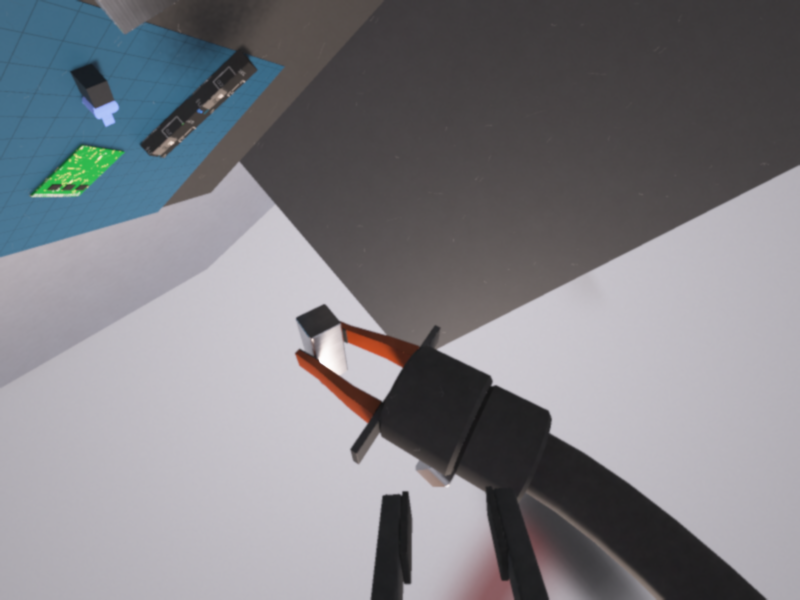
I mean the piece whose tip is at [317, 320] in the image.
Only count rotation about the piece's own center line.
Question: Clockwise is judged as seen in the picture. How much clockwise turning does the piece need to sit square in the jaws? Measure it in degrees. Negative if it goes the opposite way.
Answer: -22

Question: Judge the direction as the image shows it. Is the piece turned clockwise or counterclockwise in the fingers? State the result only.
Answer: clockwise

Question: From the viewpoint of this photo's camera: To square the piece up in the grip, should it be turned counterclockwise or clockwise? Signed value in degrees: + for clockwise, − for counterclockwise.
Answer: -22
